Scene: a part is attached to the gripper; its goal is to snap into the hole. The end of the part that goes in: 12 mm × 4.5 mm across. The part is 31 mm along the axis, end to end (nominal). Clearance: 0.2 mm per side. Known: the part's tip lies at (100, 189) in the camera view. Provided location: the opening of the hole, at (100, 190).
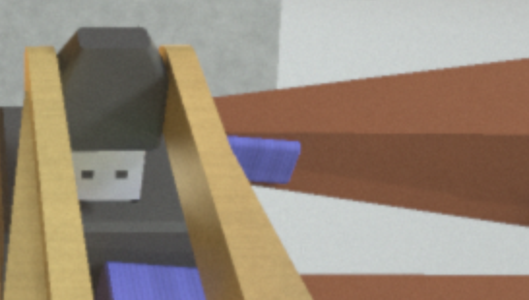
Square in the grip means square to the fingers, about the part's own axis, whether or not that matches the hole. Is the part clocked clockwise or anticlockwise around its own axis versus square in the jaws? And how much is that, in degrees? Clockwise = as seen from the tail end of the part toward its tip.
0.0°
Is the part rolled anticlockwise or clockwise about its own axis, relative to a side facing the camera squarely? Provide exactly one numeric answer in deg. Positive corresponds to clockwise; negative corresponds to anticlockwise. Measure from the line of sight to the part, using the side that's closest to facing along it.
-11.5
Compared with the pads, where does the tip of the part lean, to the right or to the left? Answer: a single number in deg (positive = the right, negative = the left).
0.0
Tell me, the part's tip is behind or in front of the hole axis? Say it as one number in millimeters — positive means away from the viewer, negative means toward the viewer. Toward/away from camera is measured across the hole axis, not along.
-6
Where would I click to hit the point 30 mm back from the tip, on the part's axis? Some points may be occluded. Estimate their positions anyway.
(113, 42)
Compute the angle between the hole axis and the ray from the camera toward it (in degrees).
43.2°
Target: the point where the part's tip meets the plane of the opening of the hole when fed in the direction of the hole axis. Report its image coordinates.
(97, 216)
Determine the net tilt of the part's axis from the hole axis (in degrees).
0.1°
